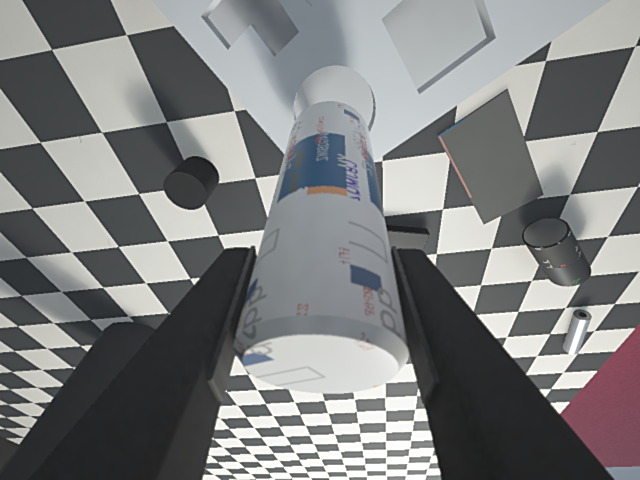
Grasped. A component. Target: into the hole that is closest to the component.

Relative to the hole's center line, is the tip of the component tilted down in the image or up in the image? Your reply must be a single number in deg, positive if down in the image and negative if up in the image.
-8.3
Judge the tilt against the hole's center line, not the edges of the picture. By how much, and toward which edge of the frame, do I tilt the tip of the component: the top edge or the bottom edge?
8.3° toward the bottom edge
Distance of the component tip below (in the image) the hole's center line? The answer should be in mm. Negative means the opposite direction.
7
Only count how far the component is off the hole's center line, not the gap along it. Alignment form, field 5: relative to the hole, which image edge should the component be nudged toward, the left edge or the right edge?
Right edge
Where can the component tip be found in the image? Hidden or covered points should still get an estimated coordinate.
[329, 140]
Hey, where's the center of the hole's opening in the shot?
[334, 113]
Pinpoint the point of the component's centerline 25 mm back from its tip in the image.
[328, 174]
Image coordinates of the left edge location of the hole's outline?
[293, 113]
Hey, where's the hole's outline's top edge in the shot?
[335, 65]
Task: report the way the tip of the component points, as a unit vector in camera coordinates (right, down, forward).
[0.04, -0.71, 0.70]
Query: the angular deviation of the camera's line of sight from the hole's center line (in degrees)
12.9
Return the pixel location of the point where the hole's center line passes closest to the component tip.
[335, 121]
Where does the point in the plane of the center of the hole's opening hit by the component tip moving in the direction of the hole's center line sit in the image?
[329, 131]
